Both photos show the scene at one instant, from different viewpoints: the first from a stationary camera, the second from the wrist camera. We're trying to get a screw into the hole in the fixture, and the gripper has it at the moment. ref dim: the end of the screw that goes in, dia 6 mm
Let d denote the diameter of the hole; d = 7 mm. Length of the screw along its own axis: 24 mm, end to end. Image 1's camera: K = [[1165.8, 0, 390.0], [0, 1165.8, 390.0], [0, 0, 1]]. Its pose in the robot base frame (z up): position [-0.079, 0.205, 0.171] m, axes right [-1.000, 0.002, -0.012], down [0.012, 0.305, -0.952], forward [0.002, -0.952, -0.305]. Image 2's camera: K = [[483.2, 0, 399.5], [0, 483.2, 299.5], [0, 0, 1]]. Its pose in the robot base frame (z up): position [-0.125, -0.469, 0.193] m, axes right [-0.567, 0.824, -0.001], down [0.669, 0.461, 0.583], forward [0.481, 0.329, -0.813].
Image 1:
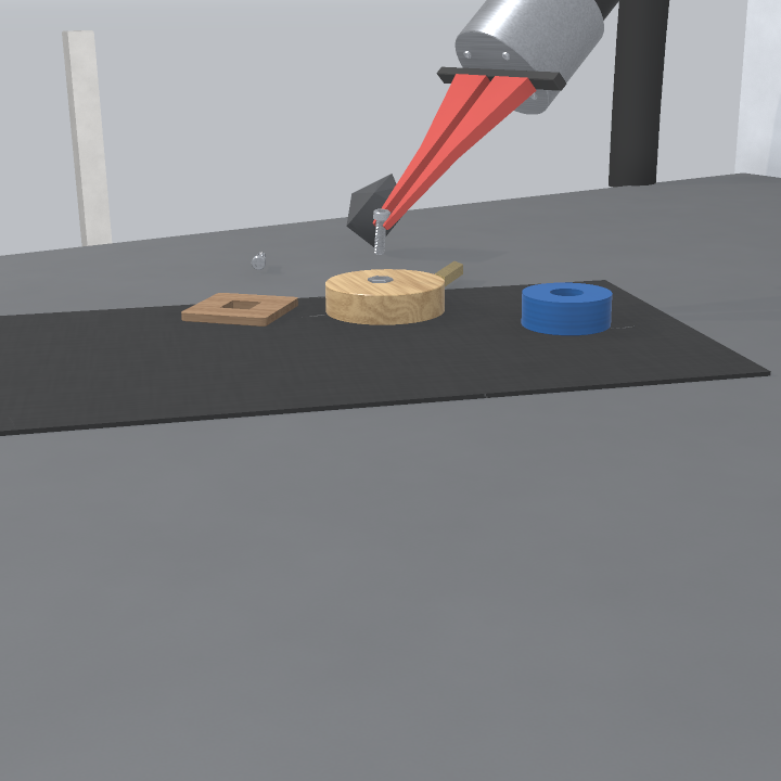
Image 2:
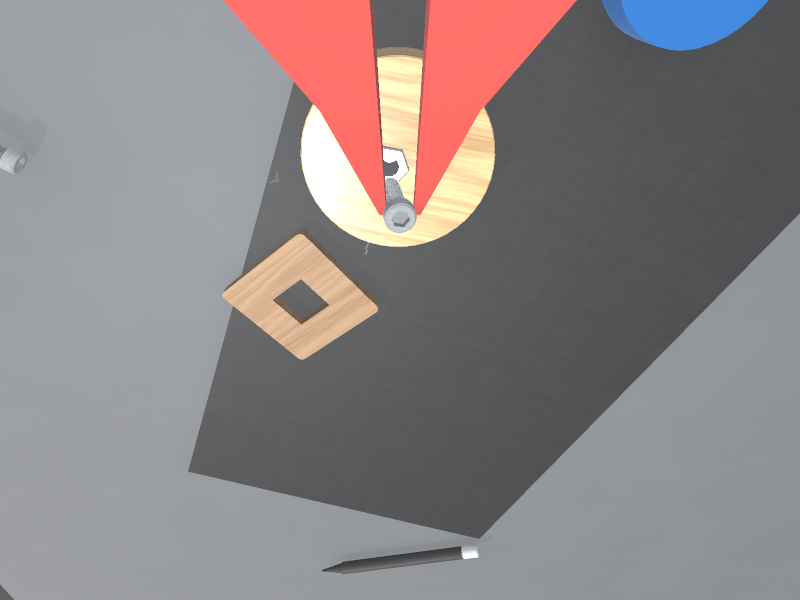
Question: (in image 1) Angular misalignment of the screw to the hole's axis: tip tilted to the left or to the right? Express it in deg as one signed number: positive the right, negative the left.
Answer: -5
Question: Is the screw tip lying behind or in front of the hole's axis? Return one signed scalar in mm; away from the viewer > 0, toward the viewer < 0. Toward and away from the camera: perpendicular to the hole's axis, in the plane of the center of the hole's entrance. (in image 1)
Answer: -1.2
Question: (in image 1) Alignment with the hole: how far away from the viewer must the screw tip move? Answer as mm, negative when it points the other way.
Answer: 1.2
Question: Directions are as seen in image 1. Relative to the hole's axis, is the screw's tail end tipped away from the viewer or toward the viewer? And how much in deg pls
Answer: toward, 7 degrees
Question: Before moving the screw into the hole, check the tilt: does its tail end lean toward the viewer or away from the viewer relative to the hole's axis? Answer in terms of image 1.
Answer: toward
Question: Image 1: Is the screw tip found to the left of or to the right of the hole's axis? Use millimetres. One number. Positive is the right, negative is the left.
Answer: -0.5
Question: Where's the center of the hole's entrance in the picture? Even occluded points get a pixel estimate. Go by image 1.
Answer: (380, 278)
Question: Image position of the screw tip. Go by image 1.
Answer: (379, 253)
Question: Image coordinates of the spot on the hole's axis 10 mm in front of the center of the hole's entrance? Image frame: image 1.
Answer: (380, 260)
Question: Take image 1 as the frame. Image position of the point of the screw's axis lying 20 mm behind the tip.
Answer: (381, 218)
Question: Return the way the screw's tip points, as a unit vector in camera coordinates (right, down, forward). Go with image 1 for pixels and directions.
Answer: [-0.07, 0.91, 0.41]
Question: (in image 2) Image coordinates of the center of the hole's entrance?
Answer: (388, 166)
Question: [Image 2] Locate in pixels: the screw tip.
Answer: (390, 186)
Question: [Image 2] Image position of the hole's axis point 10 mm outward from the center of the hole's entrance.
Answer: (388, 177)
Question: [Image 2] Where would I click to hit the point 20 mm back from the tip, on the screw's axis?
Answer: (398, 212)
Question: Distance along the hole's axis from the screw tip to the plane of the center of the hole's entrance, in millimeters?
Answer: 14.3 mm
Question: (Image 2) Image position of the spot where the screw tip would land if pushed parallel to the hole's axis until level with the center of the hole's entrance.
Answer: (390, 170)
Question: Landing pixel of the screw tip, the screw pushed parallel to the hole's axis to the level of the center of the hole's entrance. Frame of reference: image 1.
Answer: (379, 278)
